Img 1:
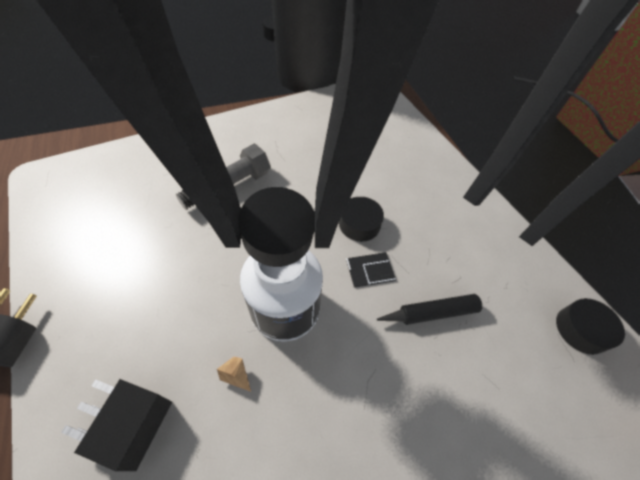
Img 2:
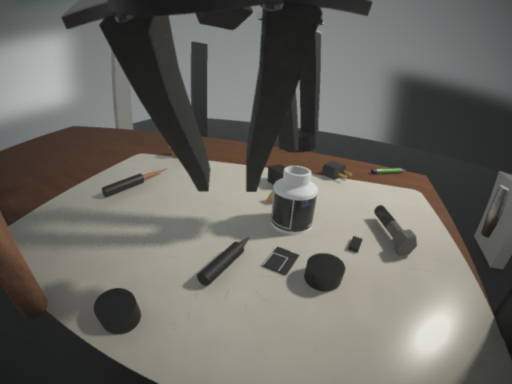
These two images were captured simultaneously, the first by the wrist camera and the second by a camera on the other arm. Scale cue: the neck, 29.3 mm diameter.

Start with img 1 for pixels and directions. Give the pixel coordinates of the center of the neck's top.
(280, 259)
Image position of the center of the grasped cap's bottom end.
(277, 234)
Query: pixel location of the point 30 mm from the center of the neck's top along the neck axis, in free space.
(276, 227)
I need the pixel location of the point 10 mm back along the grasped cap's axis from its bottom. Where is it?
(277, 224)
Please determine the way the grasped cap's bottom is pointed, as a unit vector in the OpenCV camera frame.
[-0.10, 0.41, 0.90]
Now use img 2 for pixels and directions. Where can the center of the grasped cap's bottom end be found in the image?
(299, 148)
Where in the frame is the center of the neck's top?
(297, 170)
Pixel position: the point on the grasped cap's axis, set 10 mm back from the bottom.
(299, 138)
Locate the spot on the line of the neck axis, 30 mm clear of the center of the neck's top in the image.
(300, 142)
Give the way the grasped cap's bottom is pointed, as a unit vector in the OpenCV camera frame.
[0.12, 0.92, 0.38]
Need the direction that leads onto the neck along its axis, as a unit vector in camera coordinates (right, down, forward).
[-0.03, 0.90, 0.43]
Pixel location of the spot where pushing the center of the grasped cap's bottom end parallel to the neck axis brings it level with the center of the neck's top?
(297, 170)
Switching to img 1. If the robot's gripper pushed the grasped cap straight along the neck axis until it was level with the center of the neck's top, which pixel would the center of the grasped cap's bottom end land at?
(280, 259)
